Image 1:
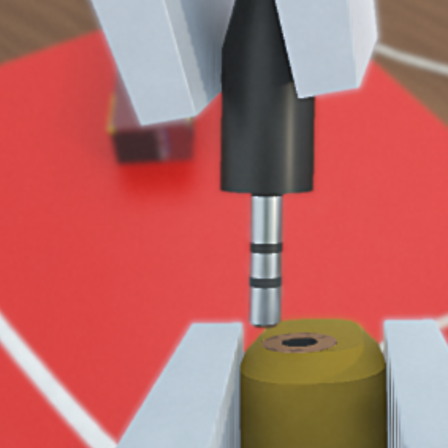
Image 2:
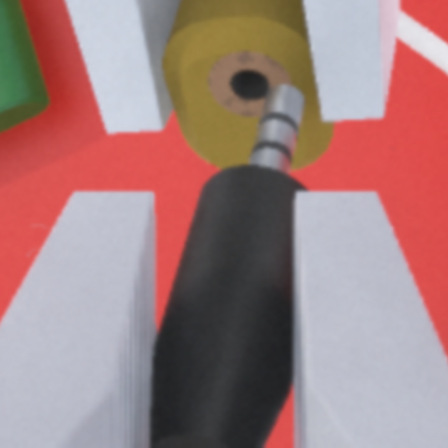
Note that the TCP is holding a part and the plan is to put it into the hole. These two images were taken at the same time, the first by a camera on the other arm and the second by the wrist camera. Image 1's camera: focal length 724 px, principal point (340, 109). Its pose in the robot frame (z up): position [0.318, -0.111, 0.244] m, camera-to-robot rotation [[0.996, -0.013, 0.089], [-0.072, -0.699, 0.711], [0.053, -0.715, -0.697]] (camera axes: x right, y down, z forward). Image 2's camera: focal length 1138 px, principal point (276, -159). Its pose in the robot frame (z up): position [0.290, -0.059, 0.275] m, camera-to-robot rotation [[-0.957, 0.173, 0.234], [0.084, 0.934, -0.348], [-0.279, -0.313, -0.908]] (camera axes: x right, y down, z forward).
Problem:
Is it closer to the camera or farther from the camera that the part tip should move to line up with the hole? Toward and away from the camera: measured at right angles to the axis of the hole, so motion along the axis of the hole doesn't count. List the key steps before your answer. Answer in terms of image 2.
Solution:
Image 2: tip at (285, 96), hole at (250, 84)
Image 1: tip at (264, 325), hole at (299, 342)
Let g be the gap along the axis, d the offset away from image 2's camera, and s the offset to the right in image 2
s ≈ 3.4 mm
In image 2 it looks 0.3 mm out along the axis: 0.67 g + 0.74 d - 0.02 s = 0.3
In image 1 it looks 1.8 mm out along the axis: 0.97 g + 0.23 d + 0.09 s = 1.8
Solving: g = 1.8 mm, d = -1.1 mm
So: Farther

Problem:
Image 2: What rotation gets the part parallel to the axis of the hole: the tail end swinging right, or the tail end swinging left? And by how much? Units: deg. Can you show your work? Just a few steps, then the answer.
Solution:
Tip at (285, 96)
30 mm back along its center line: (217, 389)
If it were straight, that would be at (233, 398)
The difference has a component of 17.6 px left
At about 14.93 px/mm, that's 17.6 / 14.93 = 1.2 mm
Its tail end leans asin(1.2 / 30) = 2° that way, so its tip points right
So: Right, 2°
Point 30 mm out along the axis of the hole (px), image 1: (295, 54)
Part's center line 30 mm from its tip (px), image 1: (269, 37)
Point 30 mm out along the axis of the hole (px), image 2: (187, 374)
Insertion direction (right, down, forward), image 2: [0.13, -0.48, 0.87]
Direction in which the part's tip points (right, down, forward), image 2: [0.16, -0.46, 0.87]
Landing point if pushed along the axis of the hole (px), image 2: (288, 83)
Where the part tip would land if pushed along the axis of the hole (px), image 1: (265, 343)

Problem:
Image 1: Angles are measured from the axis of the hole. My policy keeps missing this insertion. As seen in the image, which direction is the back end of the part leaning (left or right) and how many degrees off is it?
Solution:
Right, 2 degrees

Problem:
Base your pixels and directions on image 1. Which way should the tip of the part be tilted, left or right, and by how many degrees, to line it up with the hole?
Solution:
Right, 2 degrees
